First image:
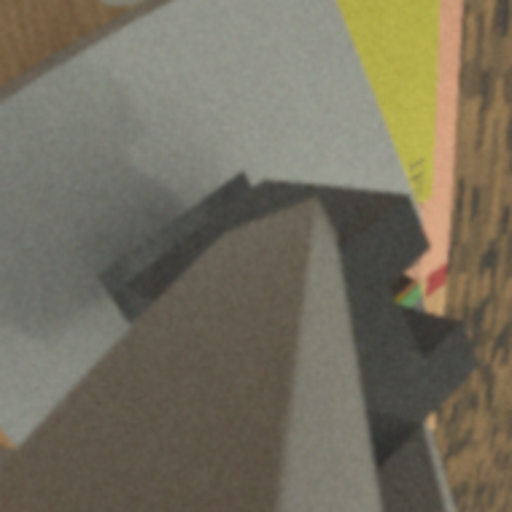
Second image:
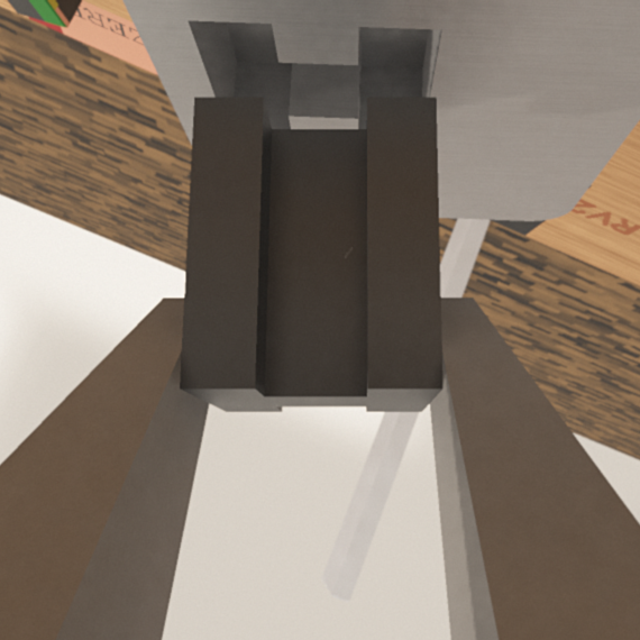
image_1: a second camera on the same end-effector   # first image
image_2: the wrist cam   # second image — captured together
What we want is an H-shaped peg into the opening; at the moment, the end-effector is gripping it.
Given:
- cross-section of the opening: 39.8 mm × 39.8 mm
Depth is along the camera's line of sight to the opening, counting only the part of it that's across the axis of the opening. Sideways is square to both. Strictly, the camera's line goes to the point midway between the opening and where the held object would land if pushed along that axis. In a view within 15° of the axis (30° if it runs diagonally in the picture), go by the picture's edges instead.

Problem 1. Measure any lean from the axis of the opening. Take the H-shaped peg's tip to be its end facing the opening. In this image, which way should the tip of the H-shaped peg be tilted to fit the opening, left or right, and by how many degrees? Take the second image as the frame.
Right, 2 degrees
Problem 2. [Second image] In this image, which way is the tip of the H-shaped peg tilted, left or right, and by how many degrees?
Left, 2 degrees
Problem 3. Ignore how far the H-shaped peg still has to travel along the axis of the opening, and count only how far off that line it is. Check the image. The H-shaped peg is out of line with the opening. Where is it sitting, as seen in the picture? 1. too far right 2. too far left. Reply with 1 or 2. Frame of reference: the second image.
1
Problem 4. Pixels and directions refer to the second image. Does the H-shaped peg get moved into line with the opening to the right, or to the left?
left
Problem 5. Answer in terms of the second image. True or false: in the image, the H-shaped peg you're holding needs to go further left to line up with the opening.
True
